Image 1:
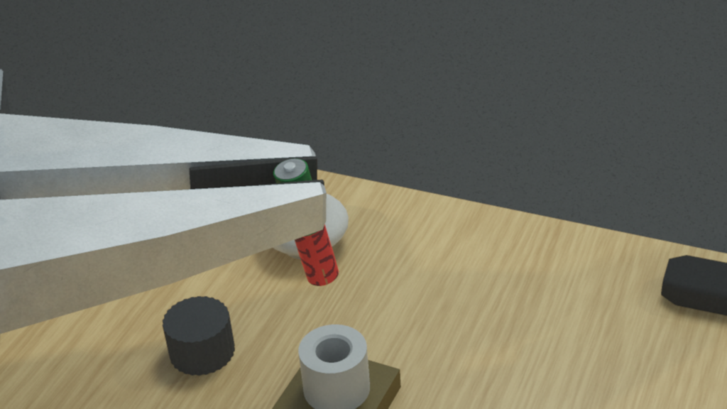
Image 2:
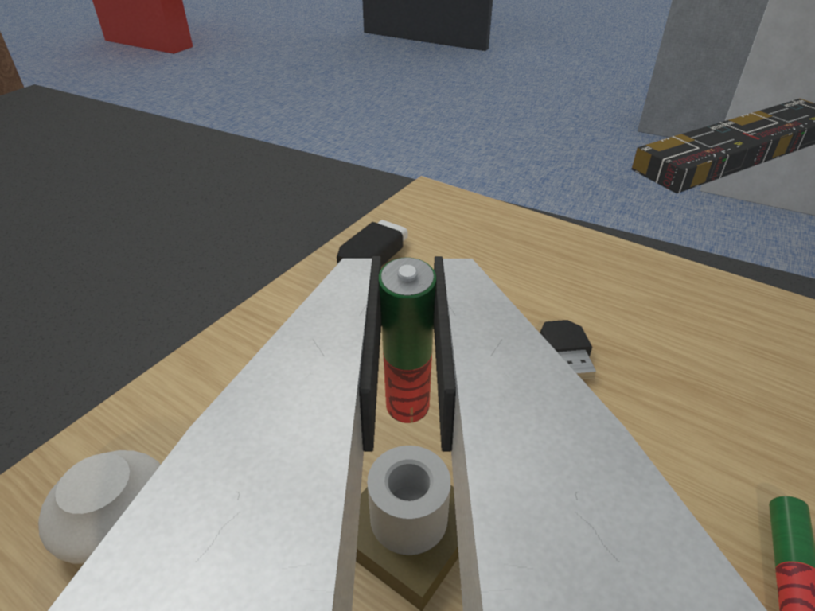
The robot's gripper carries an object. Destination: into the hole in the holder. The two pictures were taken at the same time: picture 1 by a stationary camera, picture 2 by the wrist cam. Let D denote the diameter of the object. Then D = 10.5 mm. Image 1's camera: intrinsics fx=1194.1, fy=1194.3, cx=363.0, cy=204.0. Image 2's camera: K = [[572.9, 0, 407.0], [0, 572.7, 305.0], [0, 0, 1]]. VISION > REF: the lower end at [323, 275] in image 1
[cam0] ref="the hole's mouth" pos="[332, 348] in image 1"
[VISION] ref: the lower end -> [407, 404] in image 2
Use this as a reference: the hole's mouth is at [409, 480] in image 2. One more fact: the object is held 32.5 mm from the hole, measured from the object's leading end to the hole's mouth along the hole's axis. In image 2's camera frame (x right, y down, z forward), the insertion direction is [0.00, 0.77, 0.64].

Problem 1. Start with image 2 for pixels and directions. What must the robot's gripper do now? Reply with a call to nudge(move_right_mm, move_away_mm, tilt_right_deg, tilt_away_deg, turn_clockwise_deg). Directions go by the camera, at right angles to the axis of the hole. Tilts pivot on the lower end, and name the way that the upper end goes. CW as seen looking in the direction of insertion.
nudge(0.3, 0.5, 0, 8, 0)
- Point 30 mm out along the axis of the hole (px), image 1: [325, 281]
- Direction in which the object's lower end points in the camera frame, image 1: [0.20, 0.75, 0.62]
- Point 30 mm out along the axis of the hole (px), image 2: [409, 409]
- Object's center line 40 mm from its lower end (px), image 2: [407, 290]
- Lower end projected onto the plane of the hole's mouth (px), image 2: [407, 481]
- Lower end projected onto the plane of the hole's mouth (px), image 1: [330, 347]

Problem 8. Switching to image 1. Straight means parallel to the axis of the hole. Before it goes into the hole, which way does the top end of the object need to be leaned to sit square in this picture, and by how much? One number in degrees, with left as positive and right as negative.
-8°

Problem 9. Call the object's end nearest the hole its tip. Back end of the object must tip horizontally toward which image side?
Right
